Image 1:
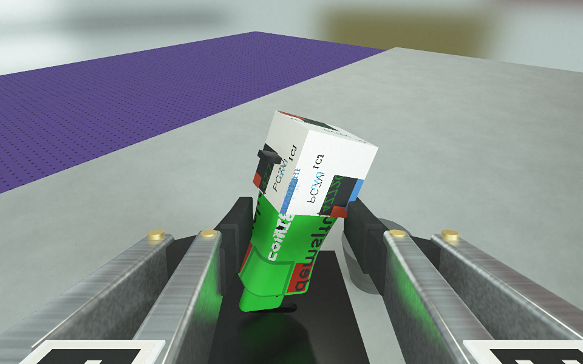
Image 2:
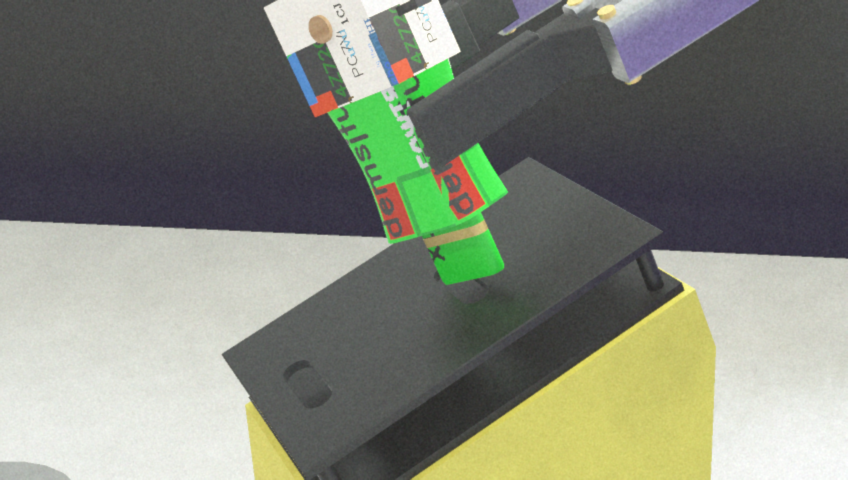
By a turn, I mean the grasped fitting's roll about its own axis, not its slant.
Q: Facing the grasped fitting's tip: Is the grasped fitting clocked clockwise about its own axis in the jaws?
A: Yes

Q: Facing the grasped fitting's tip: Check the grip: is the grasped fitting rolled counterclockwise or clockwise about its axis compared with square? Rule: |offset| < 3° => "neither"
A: Clockwise

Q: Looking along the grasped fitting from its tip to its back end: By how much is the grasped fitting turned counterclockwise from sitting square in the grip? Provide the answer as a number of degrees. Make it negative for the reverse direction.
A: -29
